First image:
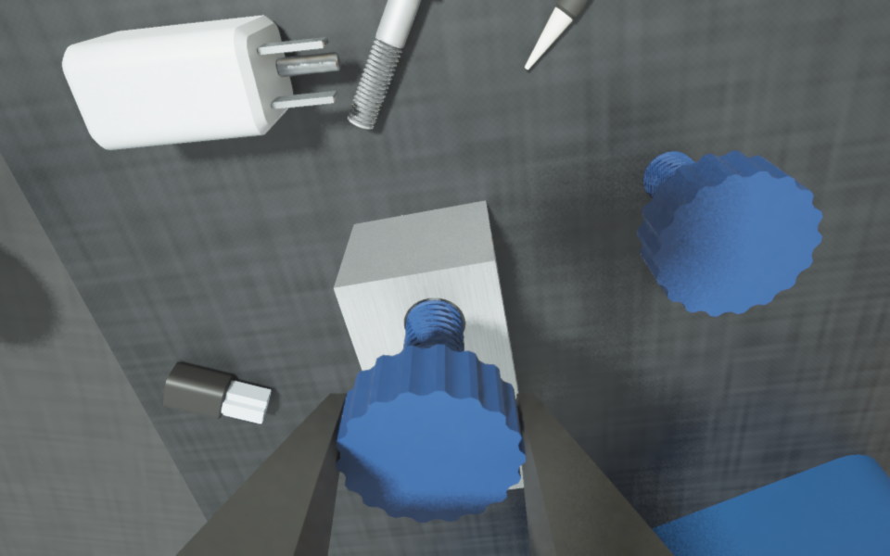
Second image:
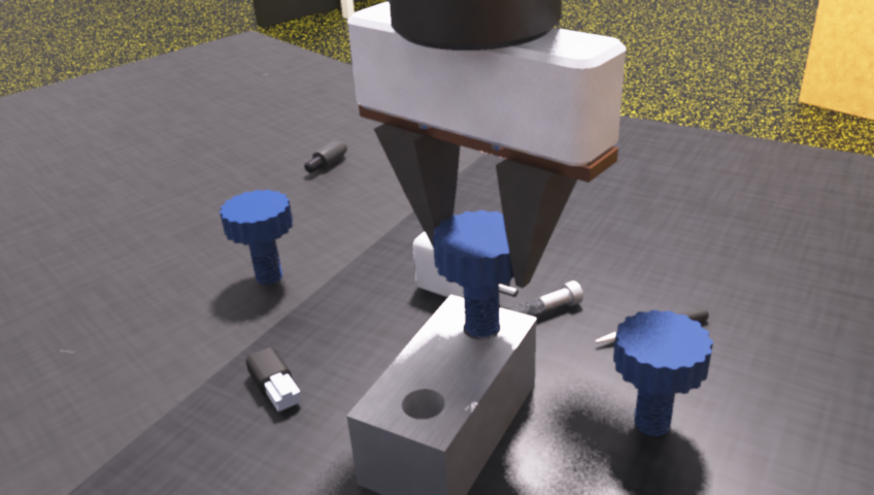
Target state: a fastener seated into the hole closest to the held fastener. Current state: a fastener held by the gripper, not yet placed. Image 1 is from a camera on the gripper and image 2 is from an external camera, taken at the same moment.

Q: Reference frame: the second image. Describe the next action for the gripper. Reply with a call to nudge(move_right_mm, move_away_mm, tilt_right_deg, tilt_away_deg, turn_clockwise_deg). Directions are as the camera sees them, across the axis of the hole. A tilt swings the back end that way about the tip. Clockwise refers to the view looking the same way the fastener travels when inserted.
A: nudge(-0.3, -0.3, 0, 0, 0)
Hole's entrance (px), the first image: [434, 323]
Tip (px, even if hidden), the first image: [434, 322]
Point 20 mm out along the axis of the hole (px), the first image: [433, 371]
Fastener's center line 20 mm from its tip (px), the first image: [433, 370]
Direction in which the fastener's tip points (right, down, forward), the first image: [0.00, -0.52, 0.86]
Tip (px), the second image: [482, 326]
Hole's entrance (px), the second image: [481, 327]
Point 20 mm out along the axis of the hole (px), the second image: [480, 290]
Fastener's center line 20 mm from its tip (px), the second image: [481, 289]
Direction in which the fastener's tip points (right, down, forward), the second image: [0.05, 0.84, 0.54]
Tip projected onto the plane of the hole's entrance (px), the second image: [482, 327]
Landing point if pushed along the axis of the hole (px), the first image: [434, 322]

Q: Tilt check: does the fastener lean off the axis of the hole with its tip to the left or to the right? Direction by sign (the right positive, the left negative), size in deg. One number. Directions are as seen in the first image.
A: 0
